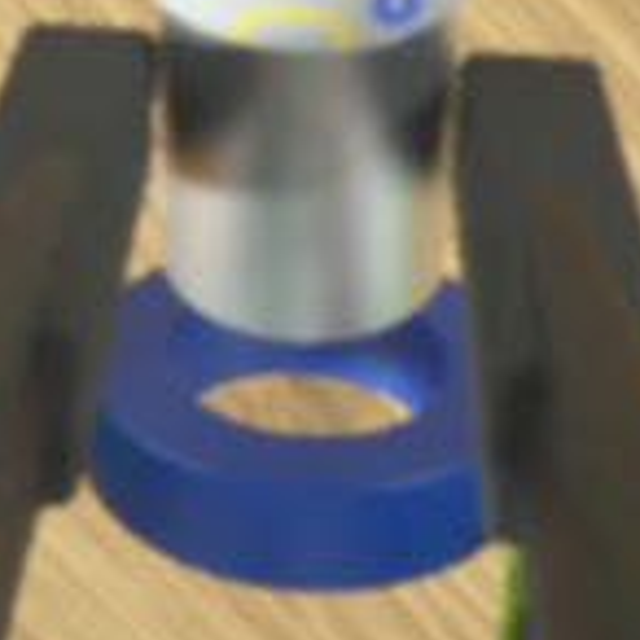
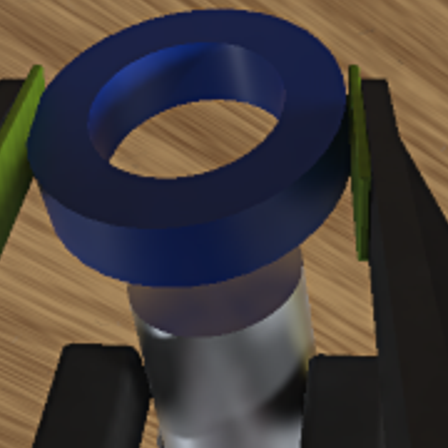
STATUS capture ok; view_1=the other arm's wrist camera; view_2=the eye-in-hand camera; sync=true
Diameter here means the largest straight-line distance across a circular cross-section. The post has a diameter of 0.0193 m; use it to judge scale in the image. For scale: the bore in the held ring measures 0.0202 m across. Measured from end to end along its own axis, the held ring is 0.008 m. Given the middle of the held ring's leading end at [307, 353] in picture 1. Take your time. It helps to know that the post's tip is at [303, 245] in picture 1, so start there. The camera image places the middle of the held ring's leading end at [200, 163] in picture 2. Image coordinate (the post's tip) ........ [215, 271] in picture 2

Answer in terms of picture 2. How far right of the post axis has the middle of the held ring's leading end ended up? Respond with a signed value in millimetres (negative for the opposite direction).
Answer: 0.5
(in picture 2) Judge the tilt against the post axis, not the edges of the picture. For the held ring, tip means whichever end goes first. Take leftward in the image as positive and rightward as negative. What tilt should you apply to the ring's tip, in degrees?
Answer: 2°
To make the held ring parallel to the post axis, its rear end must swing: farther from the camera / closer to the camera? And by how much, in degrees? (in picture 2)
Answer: Farther, 9°
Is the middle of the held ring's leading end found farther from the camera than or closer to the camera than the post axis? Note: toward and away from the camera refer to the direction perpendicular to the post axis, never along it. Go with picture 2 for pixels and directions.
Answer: Farther
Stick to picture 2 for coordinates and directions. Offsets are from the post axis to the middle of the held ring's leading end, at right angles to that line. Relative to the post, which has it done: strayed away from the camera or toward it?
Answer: away
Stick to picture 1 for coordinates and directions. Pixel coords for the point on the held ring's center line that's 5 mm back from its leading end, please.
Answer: [304, 412]
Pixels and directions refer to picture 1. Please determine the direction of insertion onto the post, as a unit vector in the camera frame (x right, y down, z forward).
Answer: [-0.03, -0.84, -0.54]
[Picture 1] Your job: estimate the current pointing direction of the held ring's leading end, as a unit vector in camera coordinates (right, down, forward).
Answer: [0.01, -0.92, -0.39]
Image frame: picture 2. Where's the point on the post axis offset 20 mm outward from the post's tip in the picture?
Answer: [185, 116]
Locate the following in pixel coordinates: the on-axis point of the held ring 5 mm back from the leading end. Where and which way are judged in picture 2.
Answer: [192, 129]
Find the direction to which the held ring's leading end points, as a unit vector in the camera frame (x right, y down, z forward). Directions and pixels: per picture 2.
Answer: [0.11, 0.82, 0.56]
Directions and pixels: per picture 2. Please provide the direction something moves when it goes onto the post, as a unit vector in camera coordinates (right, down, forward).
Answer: [0.12, 0.90, 0.42]
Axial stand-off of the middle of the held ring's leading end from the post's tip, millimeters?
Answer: 12.2 mm
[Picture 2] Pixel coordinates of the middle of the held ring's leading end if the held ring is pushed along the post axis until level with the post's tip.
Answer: [217, 253]
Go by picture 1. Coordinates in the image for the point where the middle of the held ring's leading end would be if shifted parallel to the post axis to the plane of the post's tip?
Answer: [310, 220]
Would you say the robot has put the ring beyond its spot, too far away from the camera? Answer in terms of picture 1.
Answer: Yes
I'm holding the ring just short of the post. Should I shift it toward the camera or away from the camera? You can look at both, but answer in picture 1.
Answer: I should shift it toward the camera.
